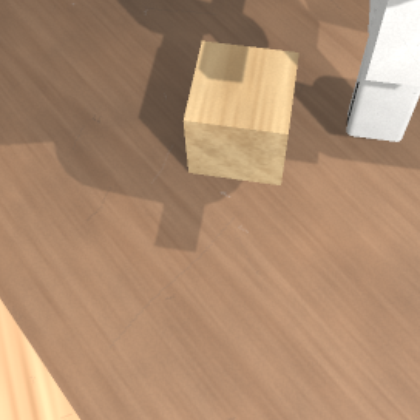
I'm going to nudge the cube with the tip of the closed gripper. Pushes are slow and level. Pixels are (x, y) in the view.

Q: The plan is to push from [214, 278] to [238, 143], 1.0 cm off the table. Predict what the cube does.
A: It slides along with almost no turn.
